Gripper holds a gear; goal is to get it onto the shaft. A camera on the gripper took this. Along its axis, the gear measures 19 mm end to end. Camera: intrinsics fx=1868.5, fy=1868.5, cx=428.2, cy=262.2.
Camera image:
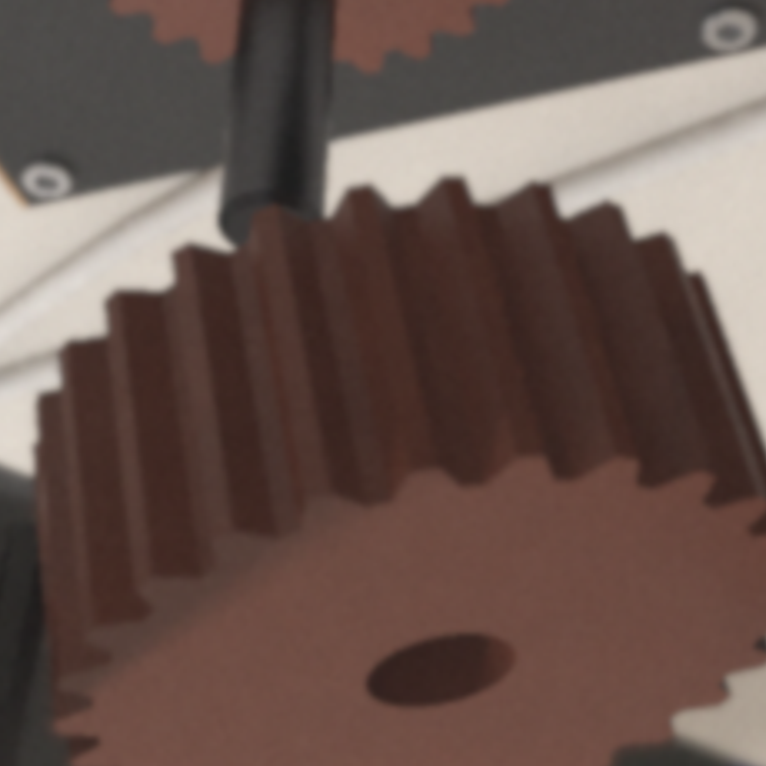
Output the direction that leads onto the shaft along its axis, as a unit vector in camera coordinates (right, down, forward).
[0.01, -0.78, 0.62]

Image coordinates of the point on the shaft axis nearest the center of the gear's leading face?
(251, 473)

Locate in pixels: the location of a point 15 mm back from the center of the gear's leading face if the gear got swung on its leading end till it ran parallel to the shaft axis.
(377, 609)

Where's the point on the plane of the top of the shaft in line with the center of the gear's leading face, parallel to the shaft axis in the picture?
(390, 161)

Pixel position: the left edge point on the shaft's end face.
(226, 230)

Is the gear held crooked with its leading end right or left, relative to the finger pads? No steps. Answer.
Left

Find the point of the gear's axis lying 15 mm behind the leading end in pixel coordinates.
(426, 605)

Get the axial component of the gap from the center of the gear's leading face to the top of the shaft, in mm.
21.9 mm

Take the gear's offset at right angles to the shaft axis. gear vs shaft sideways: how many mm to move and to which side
8.7 mm, left

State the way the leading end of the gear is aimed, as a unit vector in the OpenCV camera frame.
[-0.19, -0.77, 0.61]

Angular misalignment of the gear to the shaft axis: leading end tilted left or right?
Left

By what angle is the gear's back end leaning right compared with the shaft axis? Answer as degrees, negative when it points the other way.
11.6

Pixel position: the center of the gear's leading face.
(383, 407)

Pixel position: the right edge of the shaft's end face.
(314, 235)

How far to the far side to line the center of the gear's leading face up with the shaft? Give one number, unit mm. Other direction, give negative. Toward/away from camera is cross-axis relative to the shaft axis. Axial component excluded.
9.1

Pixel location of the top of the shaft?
(270, 233)
